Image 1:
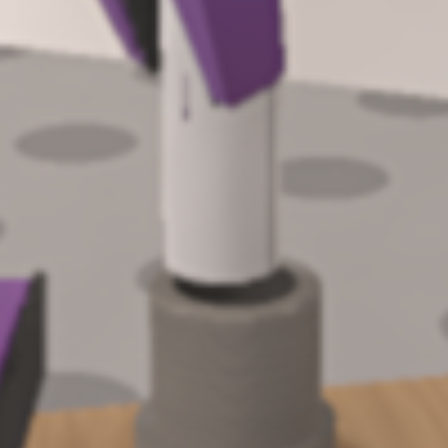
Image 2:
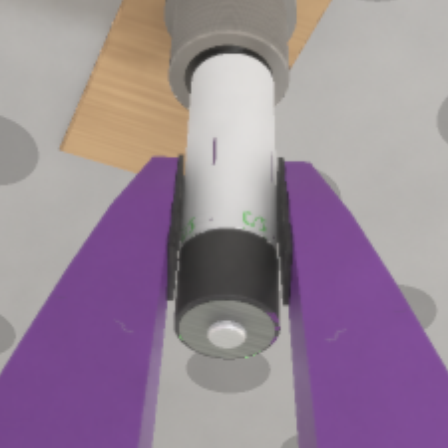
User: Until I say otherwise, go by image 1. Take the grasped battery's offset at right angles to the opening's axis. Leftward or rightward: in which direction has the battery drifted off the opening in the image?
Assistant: Leftward
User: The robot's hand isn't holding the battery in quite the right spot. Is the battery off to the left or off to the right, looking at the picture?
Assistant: It's off to the left.
